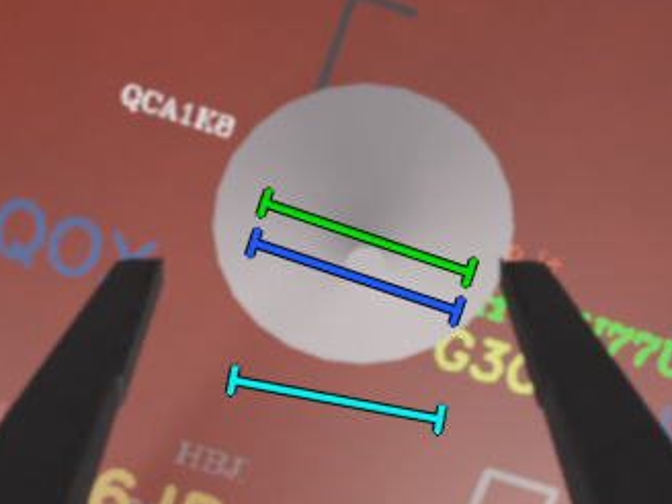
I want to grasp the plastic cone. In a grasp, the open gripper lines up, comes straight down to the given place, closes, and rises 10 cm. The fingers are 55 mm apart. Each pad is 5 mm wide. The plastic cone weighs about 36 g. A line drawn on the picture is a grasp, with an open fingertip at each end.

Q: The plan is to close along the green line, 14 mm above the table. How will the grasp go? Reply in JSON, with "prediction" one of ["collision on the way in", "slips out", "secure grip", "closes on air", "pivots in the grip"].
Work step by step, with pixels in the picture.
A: Open fingertips: [264, 202] and [469, 272]
Way in: clear.
The fingers overlap it by 8 mm from their tips.
They meet a corner or a slope.
That's too steep for friction to hold.
Answer: {"prediction": "slips out"}
